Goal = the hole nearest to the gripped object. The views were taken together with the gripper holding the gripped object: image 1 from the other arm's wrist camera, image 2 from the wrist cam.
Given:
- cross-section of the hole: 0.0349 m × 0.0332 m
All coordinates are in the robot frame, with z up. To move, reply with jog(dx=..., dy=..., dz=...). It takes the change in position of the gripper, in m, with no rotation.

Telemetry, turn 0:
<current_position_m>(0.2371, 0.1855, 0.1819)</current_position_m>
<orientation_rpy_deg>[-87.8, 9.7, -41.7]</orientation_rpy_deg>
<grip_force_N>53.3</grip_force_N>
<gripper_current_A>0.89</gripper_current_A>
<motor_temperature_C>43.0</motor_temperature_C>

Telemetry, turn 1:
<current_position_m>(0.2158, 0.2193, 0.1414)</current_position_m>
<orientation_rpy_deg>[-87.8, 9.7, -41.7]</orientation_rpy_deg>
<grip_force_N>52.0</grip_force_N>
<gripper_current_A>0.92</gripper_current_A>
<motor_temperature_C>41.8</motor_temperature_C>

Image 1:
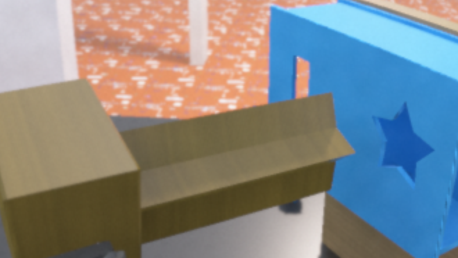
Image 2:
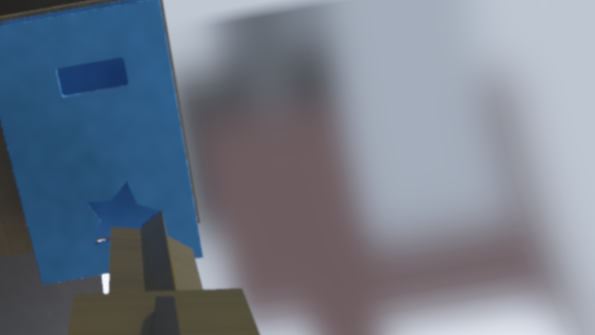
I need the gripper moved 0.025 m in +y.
jog(dx=0.0000, dy=0.0250, dz=0.0000)
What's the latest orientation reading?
[-87.8, 9.7, -41.7]
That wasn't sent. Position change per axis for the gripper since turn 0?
(-0.0213, 0.0338, -0.0405)
